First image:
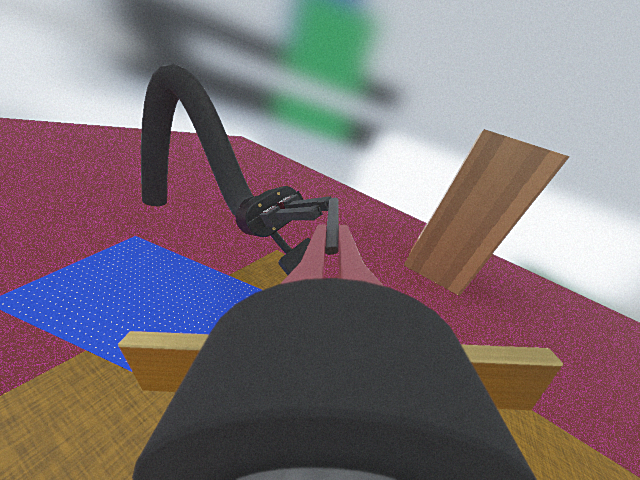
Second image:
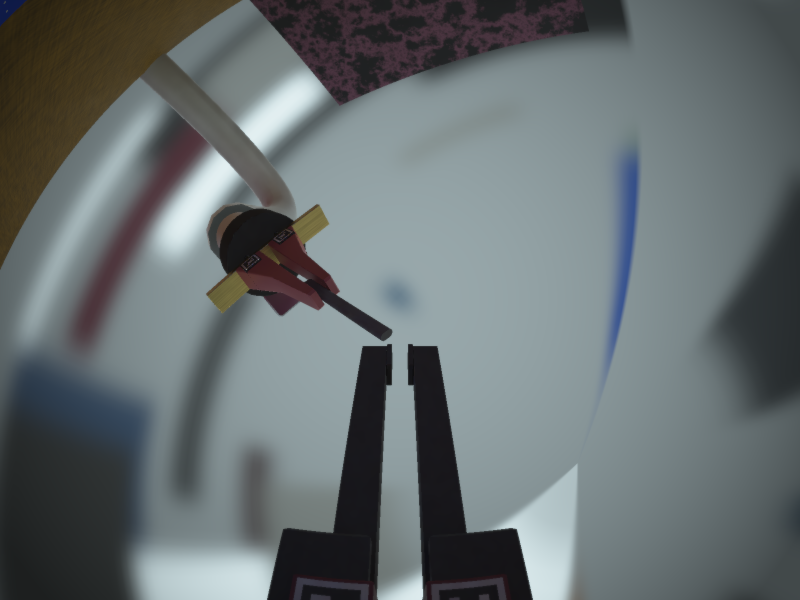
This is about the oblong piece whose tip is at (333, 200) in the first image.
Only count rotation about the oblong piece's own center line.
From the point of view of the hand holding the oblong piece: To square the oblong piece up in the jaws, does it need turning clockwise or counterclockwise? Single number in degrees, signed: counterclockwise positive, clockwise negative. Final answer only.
-13
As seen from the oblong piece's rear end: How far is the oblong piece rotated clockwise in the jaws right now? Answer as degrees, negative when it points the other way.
-13
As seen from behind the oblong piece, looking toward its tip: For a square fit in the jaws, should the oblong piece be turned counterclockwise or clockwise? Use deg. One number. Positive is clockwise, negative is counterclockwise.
13
